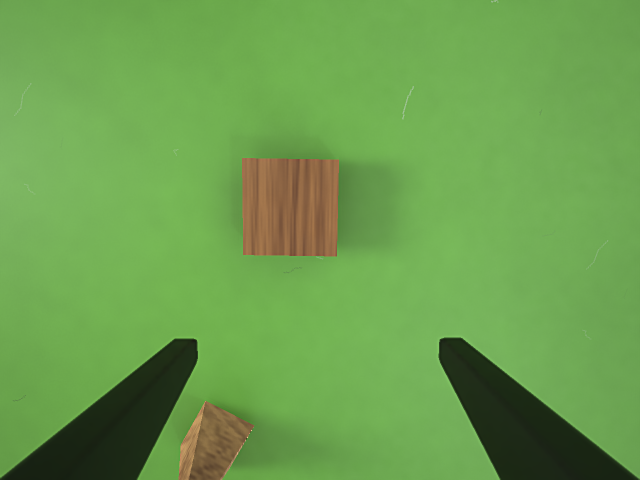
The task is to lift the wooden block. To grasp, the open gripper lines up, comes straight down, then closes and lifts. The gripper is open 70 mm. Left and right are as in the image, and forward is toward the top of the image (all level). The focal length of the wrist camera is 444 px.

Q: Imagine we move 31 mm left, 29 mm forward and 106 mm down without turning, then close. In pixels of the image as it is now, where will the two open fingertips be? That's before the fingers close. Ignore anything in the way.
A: [190, 213] and [326, 213]

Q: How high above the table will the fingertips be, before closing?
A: 16 mm

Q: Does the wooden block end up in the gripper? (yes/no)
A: no
